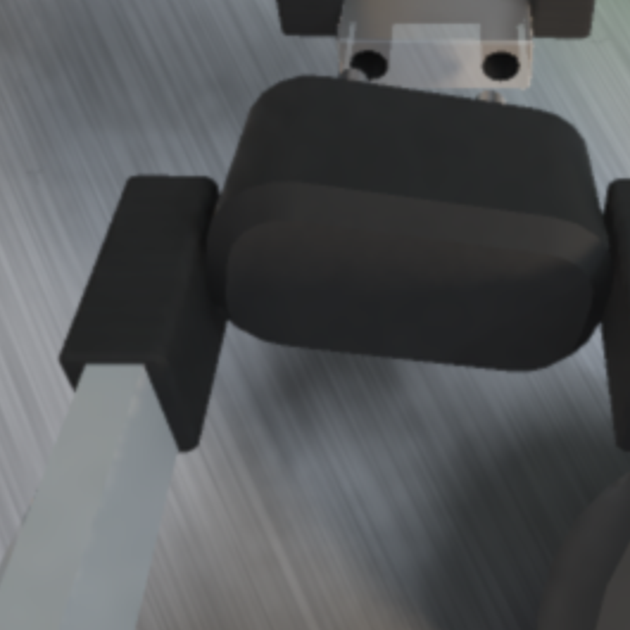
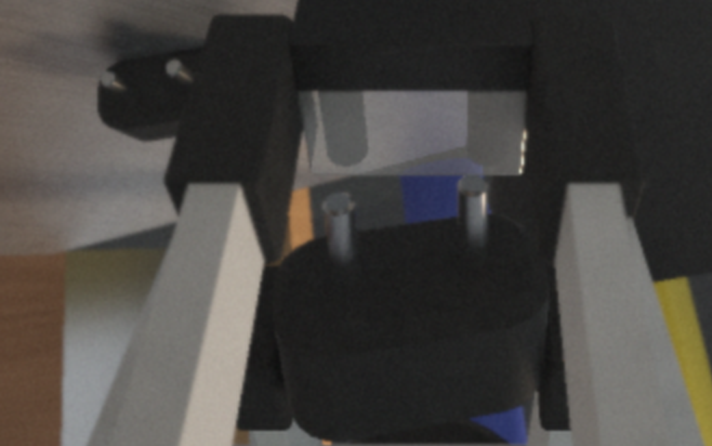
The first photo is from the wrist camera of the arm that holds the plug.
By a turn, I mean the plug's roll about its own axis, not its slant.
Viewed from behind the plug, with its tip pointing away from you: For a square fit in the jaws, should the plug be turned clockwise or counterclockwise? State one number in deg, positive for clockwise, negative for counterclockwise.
-10.1
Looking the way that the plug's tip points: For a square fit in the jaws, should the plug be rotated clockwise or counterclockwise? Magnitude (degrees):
counterclockwise, 10.1 degrees
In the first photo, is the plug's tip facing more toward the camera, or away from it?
away
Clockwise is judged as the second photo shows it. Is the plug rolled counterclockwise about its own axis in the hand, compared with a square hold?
yes
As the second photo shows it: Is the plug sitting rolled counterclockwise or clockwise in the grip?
counterclockwise
